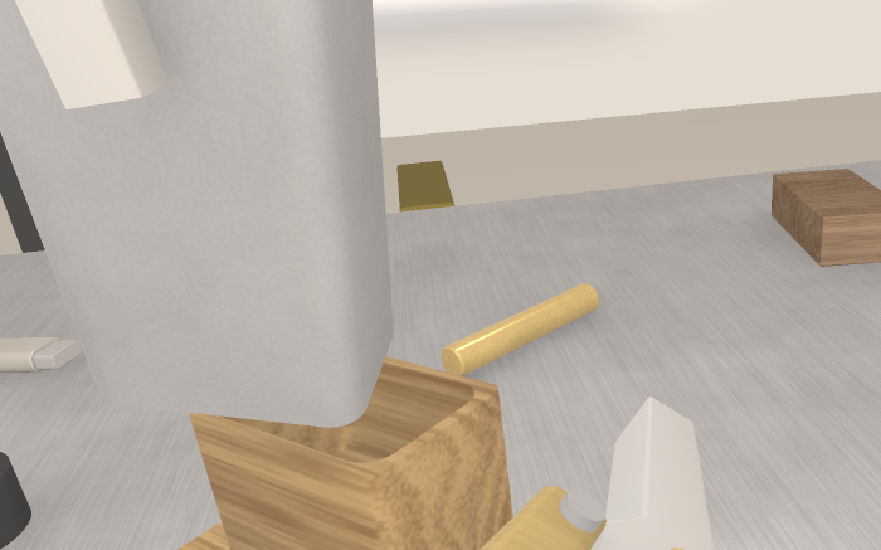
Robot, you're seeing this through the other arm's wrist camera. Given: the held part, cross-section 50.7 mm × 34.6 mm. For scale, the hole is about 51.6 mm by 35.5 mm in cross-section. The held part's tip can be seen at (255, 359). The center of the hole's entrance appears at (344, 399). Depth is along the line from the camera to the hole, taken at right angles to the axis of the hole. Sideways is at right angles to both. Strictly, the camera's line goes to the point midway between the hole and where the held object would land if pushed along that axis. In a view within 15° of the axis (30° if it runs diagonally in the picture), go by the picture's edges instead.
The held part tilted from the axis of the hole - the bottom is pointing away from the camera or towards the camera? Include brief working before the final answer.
If it were straight, the held part would be seen about 67° from end-on
It's seen about 50° from end-on
Its top leans 67 - 50 = 17° towards the camera, so its bottom points away from the camera
So: away
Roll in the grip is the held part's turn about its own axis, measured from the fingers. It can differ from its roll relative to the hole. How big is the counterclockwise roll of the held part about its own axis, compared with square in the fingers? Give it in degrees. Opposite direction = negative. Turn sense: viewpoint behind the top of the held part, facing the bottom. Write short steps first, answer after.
Across its bottom, its midline runs from (133, 346) to (377, 373)
Square in the fingers, that would run from (131, 348) to (378, 370)
So it's rolled about 2° clockwise
So: -2
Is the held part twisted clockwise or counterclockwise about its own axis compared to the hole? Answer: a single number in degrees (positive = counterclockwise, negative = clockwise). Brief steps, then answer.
Across its bottom, its midline runs from (133, 346) to (377, 373)
Matched to the hole, that would run from (174, 312) to (346, 412)
So it's rolled about 29° counterclockwise
So: 29
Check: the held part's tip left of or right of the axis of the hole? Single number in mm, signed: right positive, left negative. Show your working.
Bottom at (255, 359), hole at (344, 399)
Gap along the axis ≈ 14.2 mm
Pushed straight in, it lands at (271, 419)
Its miss has a component of 75.8 px left
Scale that way ≈ 4.91 px/mm
Offset = 75.8 / 4.91 = 15.4 mm
So: -15.4
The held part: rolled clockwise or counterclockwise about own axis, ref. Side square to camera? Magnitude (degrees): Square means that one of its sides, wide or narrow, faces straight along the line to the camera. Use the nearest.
clockwise, 26°
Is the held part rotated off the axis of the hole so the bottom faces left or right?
left
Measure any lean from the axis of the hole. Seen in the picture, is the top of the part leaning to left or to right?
right
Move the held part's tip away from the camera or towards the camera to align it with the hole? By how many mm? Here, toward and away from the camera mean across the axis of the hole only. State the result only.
away, 1.9 mm
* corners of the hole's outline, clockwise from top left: (200, 409), (324, 346), (487, 389), (371, 469)
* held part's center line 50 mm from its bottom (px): (208, 131)
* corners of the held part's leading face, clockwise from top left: (168, 297), (395, 323), (356, 430), (92, 402)
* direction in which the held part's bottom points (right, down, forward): [-0.11, 0.75, 0.65]
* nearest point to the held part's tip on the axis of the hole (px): (332, 340)
